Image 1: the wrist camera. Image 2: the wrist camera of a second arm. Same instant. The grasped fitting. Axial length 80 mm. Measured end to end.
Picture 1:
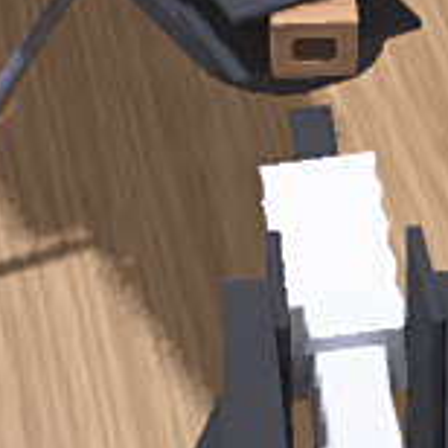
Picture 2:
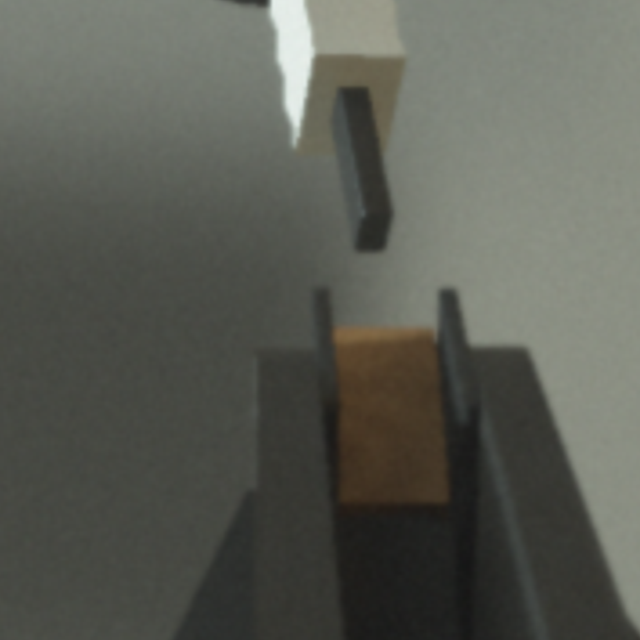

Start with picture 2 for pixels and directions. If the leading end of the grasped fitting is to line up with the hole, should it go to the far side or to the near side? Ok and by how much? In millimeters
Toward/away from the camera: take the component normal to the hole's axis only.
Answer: far side, 1.1 mm
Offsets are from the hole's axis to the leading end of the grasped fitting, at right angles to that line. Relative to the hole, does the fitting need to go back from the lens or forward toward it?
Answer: Back from the lens, 1.1 mm.
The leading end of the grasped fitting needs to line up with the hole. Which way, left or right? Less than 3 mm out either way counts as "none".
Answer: none
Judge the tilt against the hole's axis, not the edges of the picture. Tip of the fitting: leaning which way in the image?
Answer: Right
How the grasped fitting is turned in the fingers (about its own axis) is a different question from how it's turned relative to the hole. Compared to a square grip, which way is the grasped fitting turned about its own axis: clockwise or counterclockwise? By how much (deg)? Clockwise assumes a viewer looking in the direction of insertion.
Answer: counterclockwise, 6.3 degrees
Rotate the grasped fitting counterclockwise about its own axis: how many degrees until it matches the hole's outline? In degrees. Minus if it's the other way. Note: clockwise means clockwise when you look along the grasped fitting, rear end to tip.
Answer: -6.3
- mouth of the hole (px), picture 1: [315, 49]
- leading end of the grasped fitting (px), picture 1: [310, 116]
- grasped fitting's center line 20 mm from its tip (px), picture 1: [329, 244]
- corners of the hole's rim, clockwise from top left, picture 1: [291, 39], [338, 37], [338, 60], [291, 62]
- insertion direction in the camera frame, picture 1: [-0.02, -0.57, 0.82]
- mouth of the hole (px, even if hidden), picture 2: [378, 367]
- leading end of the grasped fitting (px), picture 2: [373, 233]
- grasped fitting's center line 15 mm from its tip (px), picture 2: [344, 78]
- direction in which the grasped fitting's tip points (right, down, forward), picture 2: [0.10, 0.67, -0.74]
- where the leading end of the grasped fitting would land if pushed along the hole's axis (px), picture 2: [381, 357]
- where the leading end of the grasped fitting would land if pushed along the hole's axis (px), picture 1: [304, 51]
